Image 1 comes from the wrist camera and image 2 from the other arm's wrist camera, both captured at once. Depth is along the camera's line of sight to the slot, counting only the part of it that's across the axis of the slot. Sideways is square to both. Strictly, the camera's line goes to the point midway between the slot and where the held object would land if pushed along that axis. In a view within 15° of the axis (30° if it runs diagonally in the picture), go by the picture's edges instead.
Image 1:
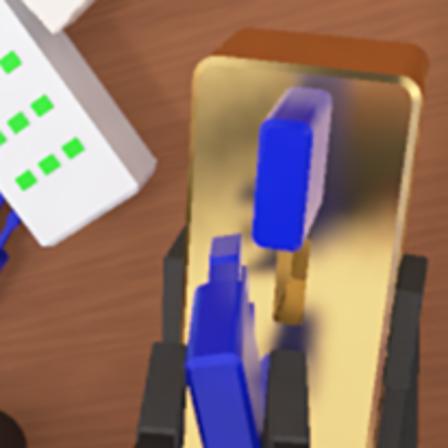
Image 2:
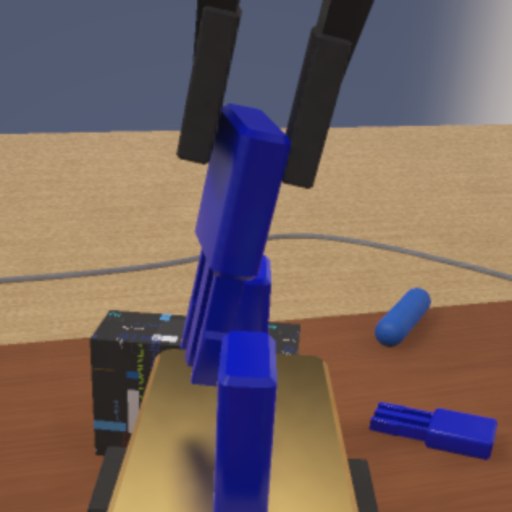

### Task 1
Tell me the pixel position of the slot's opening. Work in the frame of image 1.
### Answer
[291, 280]
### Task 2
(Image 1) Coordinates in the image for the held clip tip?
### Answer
[233, 274]
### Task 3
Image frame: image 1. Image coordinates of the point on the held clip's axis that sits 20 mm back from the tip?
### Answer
[230, 334]
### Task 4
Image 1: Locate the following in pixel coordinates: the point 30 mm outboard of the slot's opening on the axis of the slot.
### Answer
[259, 355]
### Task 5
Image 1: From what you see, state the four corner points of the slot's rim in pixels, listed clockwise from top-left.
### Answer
[279, 233], [311, 238], [302, 326], [271, 321]
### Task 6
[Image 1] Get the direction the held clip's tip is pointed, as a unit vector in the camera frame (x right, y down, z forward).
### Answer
[0.06, -0.50, 0.87]
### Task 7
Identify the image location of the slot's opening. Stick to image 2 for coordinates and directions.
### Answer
[243, 422]
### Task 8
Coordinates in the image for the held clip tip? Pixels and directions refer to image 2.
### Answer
[199, 365]
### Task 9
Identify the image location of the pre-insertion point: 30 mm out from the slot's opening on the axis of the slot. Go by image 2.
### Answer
[252, 260]
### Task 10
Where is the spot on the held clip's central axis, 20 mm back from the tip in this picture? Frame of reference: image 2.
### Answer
[222, 261]
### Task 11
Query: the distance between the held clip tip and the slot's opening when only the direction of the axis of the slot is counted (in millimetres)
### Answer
9.3
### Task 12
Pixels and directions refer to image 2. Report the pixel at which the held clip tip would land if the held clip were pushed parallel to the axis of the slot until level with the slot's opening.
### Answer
[197, 411]
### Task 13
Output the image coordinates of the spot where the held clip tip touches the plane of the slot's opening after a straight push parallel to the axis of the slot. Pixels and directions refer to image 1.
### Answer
[244, 254]
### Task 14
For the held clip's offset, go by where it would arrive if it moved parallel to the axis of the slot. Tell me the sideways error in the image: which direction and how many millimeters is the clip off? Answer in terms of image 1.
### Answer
Left, 9.4 mm
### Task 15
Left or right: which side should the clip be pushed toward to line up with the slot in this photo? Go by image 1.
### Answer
right
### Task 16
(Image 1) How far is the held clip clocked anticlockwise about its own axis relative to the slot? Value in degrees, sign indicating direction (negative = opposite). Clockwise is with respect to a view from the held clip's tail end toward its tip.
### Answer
+13.2
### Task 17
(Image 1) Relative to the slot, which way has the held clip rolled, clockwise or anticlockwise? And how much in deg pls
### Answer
13.2° anticlockwise
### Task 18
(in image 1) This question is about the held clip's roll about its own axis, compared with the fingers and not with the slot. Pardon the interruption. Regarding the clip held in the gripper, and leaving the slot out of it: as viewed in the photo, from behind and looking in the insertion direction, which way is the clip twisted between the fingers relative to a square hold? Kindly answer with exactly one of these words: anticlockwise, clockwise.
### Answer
anticlockwise
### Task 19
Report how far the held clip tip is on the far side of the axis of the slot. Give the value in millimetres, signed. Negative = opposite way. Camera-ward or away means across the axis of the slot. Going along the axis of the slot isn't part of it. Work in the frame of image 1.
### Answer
-0.7
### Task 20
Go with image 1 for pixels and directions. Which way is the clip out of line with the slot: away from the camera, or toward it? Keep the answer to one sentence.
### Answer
It is out of line toward the camera.
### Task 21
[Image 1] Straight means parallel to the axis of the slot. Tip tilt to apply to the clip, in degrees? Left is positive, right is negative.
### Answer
-11.5°
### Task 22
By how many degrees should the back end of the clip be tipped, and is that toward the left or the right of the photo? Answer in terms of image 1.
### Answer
11.5°, toward the left.
